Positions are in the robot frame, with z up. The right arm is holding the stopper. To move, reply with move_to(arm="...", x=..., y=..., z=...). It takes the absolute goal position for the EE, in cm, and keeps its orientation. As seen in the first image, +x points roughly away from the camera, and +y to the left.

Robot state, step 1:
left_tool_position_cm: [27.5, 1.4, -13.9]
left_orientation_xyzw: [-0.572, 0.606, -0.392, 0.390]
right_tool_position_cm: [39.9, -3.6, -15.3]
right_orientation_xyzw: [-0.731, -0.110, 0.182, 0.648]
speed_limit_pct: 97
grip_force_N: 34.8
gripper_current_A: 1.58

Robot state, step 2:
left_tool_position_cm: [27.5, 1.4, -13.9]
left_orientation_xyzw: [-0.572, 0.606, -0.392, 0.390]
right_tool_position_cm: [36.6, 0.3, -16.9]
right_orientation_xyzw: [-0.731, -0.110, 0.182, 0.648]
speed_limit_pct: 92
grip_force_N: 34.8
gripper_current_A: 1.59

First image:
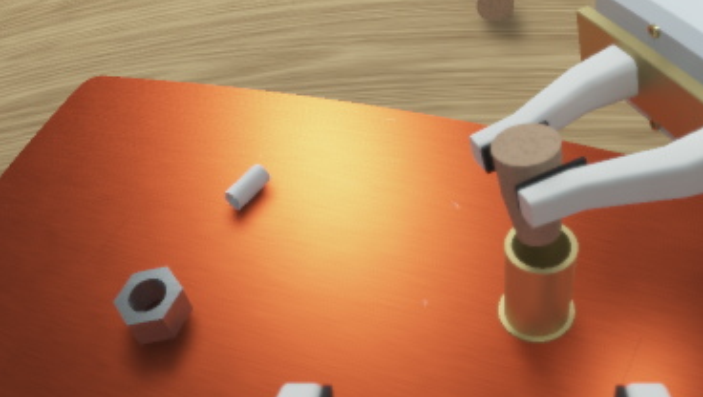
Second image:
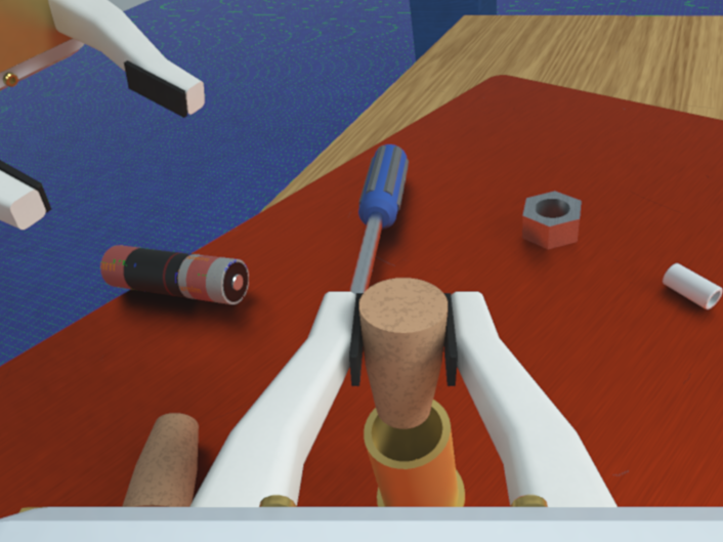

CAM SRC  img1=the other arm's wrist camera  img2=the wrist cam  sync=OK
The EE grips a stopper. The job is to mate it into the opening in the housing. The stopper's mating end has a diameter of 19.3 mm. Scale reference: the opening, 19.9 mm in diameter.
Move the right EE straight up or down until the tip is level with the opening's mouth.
move_to(arm="right", x=36.6, y=0.3, z=-17.7)
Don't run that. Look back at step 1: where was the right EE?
[39.9, -3.6, -15.3]
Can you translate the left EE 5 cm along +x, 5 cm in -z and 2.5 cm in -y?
move_to(arm="left", x=32.5, y=-1.1, z=-18.9)
